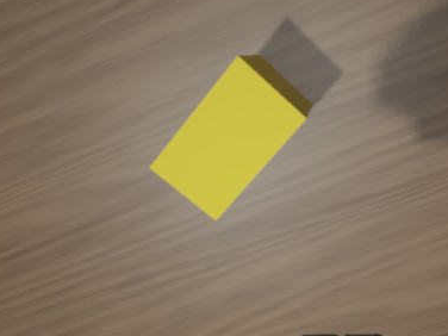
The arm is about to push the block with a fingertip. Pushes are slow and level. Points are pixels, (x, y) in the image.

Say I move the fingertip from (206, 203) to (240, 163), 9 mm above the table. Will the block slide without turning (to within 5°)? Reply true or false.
false
